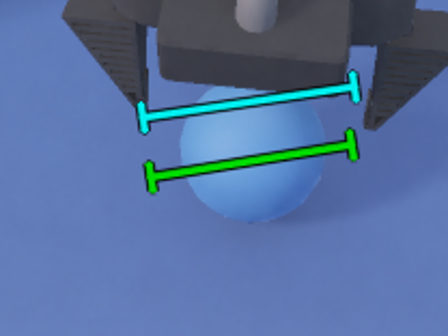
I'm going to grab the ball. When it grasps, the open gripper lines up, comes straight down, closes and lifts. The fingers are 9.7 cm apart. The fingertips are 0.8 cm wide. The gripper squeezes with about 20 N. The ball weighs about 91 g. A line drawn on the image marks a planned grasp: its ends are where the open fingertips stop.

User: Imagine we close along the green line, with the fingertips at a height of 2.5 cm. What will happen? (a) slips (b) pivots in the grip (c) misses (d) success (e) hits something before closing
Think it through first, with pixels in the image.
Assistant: Open fingertips: (151, 177) and (351, 144)
Way in: clear.
The fingers overlap it by 4.1 cm from their tips.
Width at the pads: 6.6 cm
Once gripped, the pads press on it head-on.
Weight: about 91 g
Center of mass: (252, 149), 0.1 cm horizontally from the middle of where it's gripped
The pads can hold that.
Answer: d
